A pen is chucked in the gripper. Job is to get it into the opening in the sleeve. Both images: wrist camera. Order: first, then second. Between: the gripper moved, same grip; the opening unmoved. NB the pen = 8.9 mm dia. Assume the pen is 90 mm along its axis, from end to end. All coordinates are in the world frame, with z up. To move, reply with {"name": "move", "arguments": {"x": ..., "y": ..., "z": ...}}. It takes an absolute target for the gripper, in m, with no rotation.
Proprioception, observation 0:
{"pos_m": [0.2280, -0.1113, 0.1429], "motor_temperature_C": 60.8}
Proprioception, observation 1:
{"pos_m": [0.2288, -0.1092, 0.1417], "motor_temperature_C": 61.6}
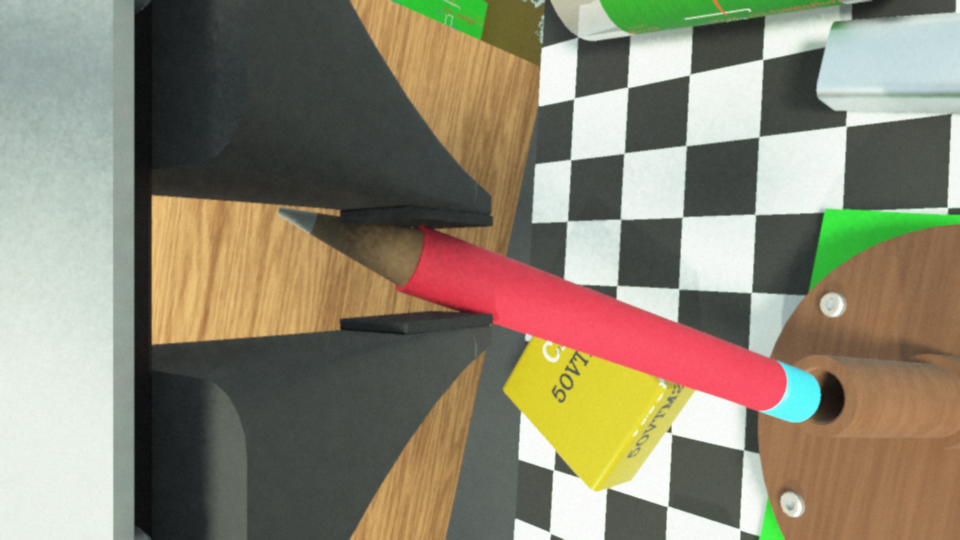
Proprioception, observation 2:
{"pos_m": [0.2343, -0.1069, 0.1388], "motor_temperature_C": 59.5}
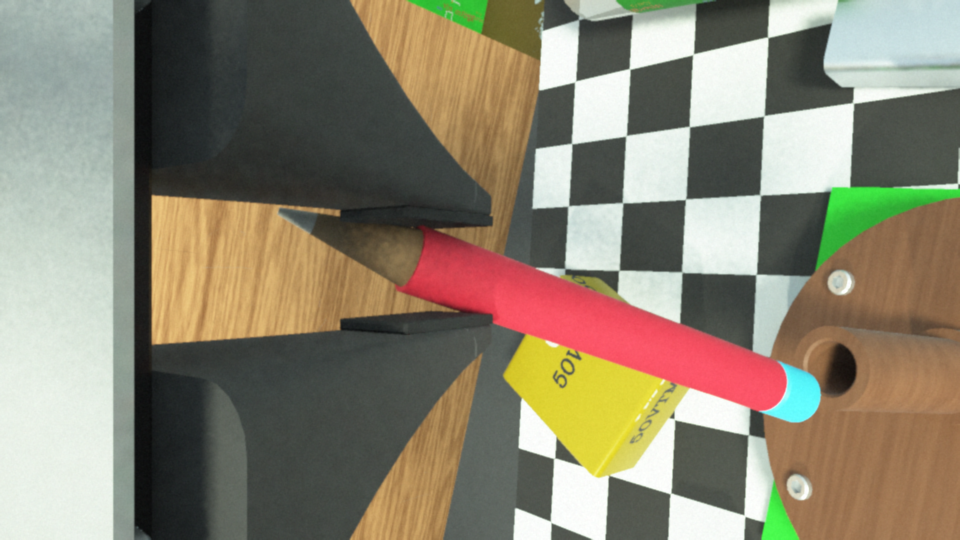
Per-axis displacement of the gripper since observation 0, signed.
[0.0063, 0.0044, -0.0041]
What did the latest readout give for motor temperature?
59.5 C
